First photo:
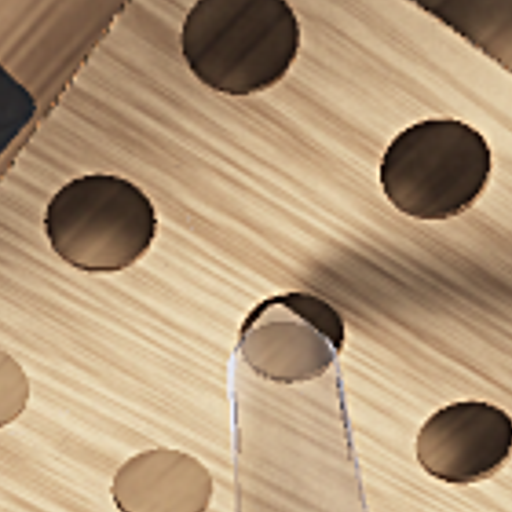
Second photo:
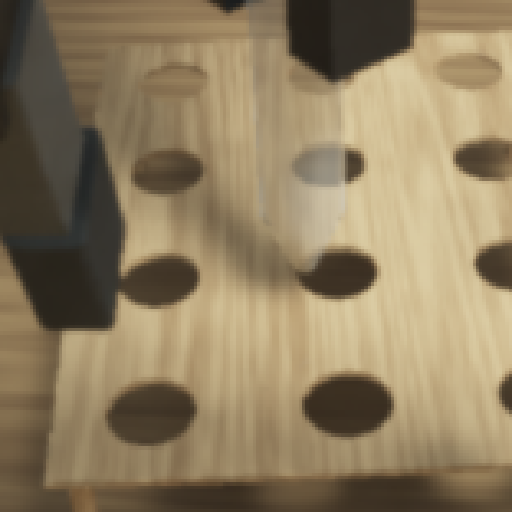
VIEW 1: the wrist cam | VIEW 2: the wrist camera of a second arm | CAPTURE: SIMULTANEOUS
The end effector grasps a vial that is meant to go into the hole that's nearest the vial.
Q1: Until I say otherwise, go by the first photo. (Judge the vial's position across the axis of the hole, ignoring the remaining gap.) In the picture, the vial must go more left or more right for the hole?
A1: More right
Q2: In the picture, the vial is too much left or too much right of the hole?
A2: Too much left
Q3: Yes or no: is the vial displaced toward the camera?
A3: Yes
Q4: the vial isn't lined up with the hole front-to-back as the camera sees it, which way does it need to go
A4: back, away from the camera
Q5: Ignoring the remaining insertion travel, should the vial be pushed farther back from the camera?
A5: Yes.
